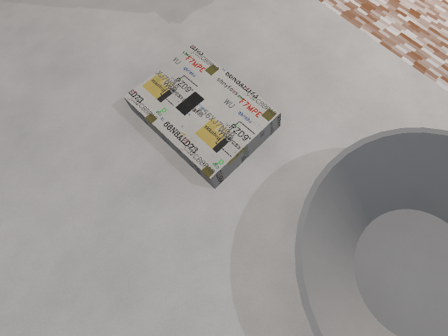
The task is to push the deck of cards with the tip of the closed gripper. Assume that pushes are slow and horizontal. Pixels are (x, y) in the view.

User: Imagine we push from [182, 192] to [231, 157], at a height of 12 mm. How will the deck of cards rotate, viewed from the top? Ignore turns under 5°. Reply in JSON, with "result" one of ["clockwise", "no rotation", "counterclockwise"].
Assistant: {"result": "counterclockwise"}
